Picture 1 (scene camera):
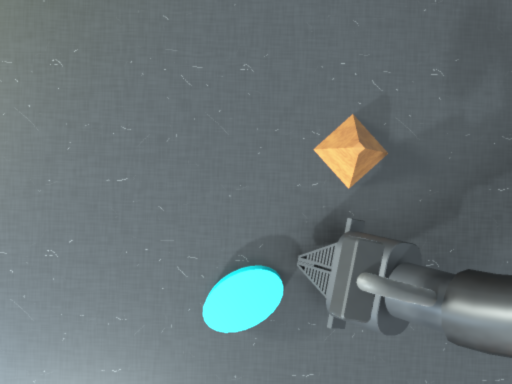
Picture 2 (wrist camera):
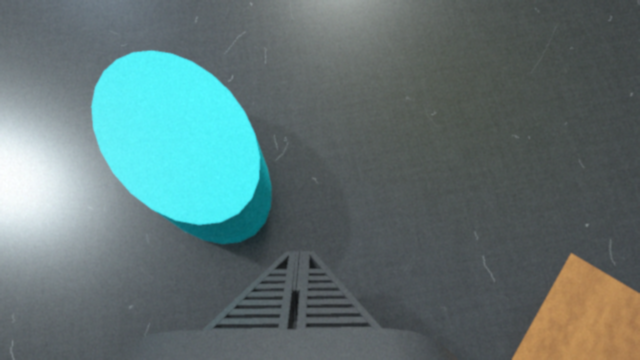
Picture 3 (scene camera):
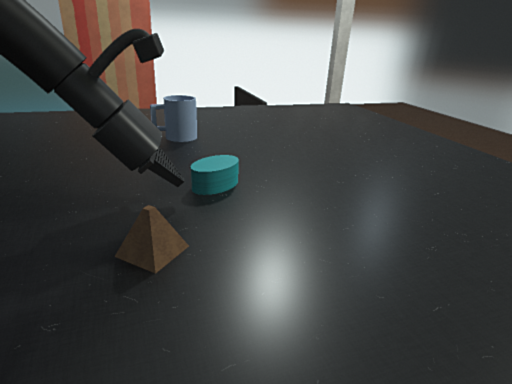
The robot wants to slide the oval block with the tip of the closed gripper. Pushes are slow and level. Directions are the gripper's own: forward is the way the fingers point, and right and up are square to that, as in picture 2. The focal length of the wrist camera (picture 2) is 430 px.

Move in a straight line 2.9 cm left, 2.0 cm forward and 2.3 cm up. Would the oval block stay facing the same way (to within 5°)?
Yes.
